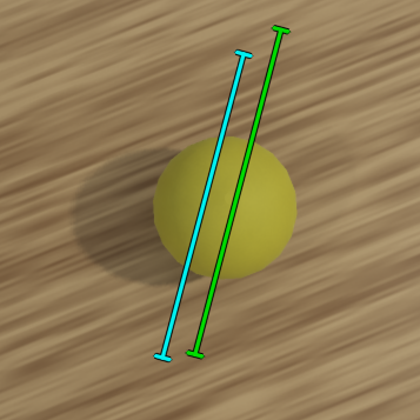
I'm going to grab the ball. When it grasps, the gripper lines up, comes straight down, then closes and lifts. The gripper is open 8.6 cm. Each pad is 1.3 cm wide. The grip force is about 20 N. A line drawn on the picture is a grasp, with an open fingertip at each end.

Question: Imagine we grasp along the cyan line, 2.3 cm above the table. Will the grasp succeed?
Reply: Yes.
